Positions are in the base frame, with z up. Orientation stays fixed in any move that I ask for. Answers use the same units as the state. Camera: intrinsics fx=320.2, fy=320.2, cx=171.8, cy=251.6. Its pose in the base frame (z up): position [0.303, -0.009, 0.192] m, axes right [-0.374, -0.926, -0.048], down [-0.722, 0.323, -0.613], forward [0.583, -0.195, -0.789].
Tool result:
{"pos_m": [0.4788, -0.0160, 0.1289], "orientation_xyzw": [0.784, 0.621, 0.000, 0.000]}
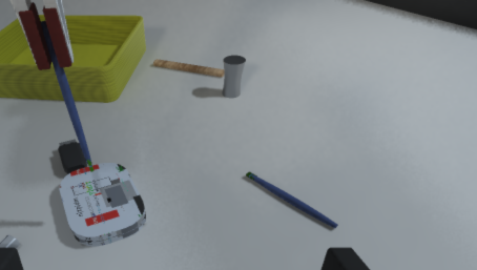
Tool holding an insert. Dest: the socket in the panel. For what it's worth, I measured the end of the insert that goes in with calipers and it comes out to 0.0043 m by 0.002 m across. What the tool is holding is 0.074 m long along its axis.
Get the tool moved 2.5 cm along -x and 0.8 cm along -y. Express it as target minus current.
[-0.0250, -0.0080, 0.0000]
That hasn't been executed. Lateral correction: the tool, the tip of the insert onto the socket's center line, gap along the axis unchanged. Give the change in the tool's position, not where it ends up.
[0.0044, -0.0056, 0.0000]
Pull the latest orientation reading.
[0.784, 0.621, 0.000, 0.000]
